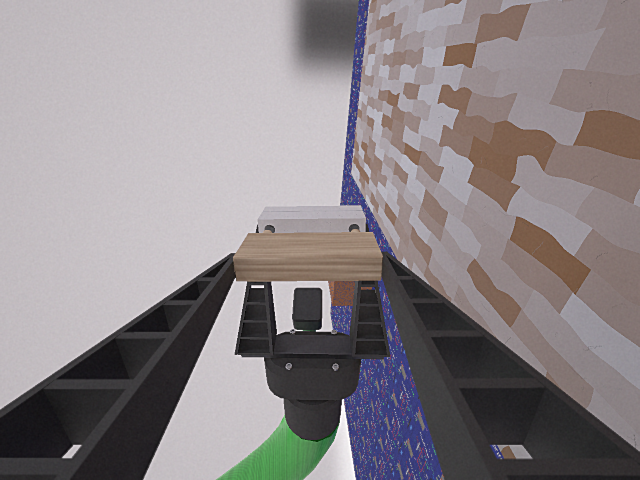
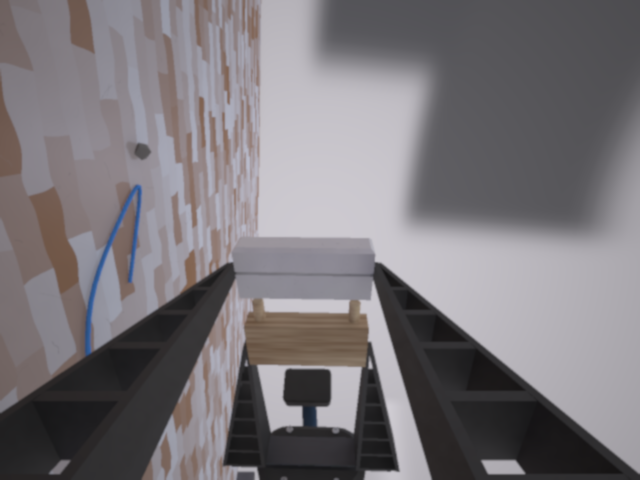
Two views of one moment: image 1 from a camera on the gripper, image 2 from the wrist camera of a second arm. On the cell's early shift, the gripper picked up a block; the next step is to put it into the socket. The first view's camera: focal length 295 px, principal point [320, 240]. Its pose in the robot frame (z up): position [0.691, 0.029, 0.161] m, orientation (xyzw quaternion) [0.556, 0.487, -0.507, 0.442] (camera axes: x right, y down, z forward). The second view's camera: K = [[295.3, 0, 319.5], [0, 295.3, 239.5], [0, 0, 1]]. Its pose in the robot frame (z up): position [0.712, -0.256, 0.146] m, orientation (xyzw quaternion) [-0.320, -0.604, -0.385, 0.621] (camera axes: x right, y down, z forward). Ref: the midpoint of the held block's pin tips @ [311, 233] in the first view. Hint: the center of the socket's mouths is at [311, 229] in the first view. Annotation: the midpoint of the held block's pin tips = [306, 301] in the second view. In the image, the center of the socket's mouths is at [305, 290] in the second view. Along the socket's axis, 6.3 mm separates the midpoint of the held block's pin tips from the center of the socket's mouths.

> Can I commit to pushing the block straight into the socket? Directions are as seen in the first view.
Yes. It's lined up and straight, so slide it straight in.
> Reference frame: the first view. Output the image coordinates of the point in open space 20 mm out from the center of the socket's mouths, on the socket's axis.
[310, 244]
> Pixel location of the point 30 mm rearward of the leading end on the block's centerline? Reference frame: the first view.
[308, 260]
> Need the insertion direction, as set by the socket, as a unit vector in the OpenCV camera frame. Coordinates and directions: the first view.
[0.01, -0.39, 0.92]
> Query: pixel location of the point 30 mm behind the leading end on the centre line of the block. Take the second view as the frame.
[307, 346]
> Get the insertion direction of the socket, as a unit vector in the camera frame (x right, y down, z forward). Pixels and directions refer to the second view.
[0.00, -0.87, -0.48]
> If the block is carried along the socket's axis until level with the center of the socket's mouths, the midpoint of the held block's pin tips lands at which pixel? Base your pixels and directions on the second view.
[305, 290]
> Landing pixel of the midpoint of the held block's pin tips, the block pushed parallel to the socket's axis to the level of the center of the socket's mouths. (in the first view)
[311, 229]
